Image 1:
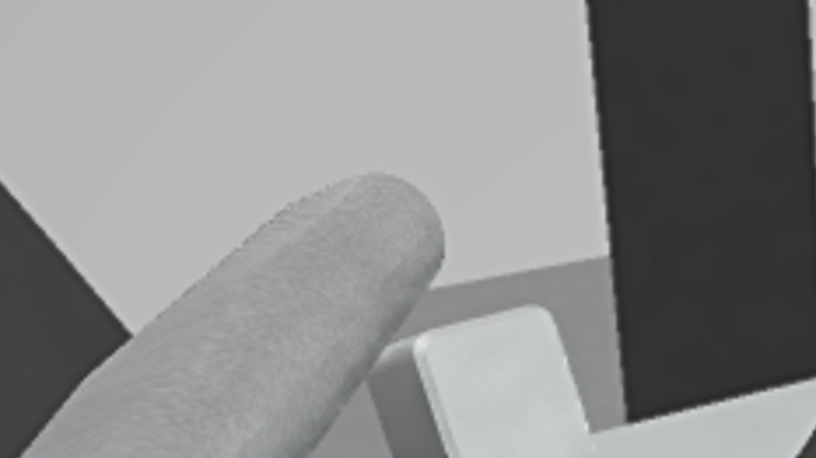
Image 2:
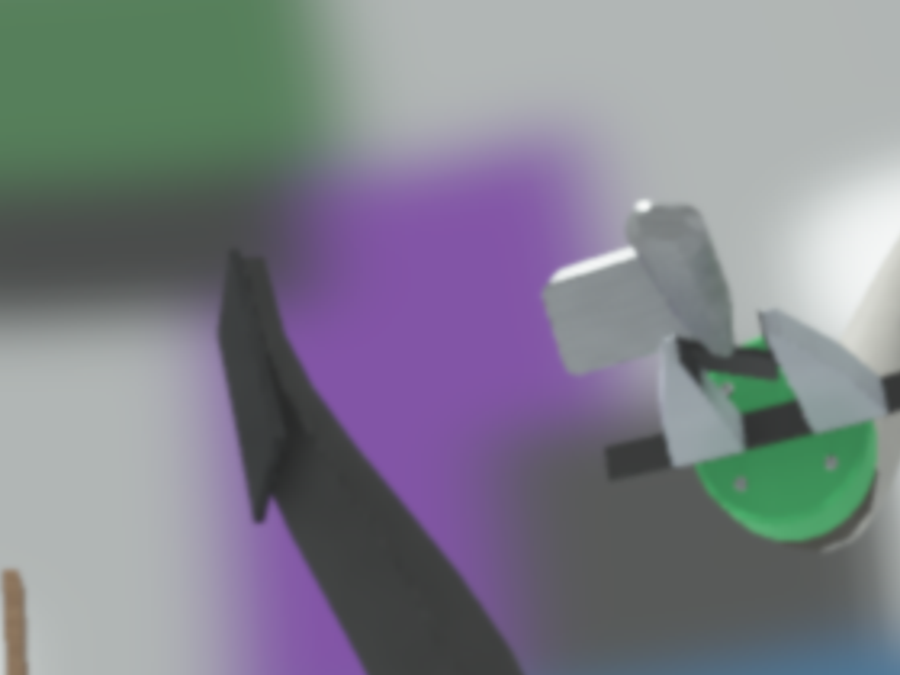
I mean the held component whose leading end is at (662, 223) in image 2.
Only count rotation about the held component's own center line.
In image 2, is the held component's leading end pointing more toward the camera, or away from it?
Toward

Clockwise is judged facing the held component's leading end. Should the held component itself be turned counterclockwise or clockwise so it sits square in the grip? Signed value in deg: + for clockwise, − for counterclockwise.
-21

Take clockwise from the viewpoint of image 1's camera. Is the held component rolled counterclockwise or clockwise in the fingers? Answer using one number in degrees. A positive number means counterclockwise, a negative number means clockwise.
21

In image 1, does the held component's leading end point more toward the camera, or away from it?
Away

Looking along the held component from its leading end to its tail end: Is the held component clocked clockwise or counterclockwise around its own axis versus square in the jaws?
Clockwise
